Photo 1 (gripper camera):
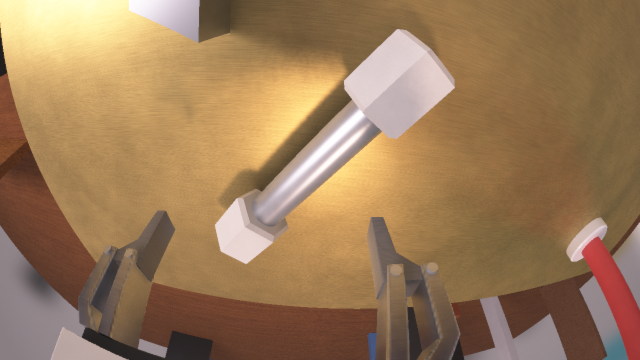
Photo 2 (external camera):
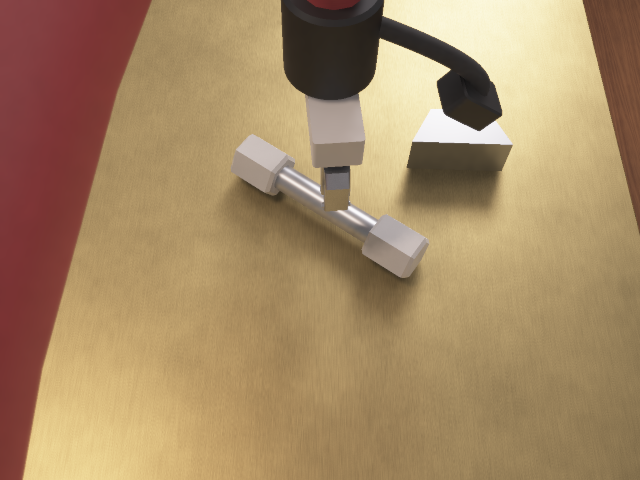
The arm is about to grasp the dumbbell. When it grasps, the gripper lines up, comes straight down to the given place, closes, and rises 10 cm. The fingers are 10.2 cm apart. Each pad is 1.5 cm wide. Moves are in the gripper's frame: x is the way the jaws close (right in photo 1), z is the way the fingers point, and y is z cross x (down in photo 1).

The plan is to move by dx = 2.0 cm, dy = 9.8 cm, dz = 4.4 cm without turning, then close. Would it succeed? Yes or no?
No

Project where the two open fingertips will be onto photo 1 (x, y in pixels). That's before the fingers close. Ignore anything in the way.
(252, 261) and (367, 263)

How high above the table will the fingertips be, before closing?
2.3 cm
